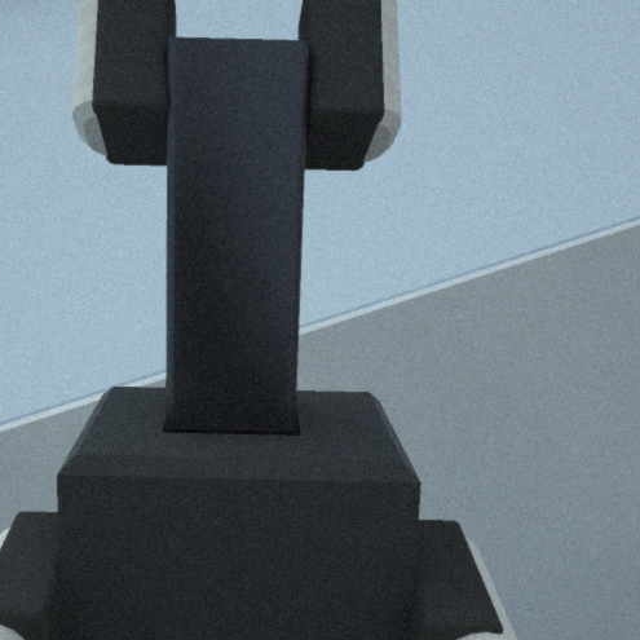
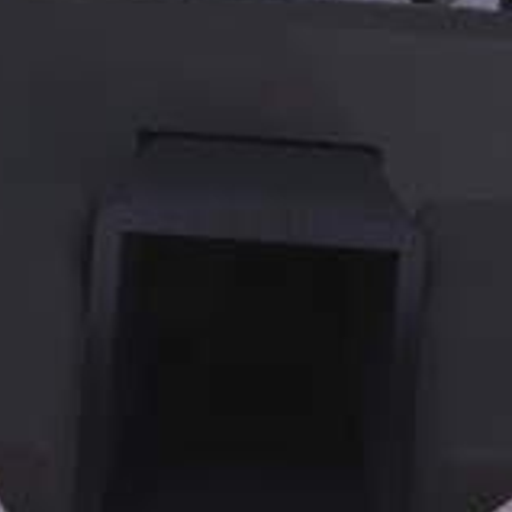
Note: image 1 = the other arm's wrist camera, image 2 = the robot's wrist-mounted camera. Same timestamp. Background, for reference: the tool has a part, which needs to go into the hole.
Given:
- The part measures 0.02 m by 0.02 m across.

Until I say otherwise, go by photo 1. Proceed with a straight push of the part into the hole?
Yes. It's lined up and straight, so slide it straight in.

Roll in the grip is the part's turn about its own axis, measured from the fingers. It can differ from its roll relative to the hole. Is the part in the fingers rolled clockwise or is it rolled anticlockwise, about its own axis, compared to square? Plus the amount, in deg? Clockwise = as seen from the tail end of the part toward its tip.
Clockwise, 2 degrees
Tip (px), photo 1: [231, 410]
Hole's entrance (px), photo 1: [232, 412]
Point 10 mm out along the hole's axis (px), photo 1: [233, 353]
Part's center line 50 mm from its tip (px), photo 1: [237, 94]
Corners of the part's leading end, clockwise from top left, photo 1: [175, 391], [289, 394], [296, 431], [164, 428]
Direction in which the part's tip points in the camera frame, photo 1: [-0.02, 0.98, 0.21]
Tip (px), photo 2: [253, 261]
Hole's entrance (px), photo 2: [251, 262]
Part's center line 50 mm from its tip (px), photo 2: [250, 362]
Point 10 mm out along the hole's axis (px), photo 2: [250, 278]
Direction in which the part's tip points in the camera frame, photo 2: [-0.02, 0.11, 0.99]
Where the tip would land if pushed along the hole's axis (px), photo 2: [253, 260]
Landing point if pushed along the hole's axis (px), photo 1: [231, 413]
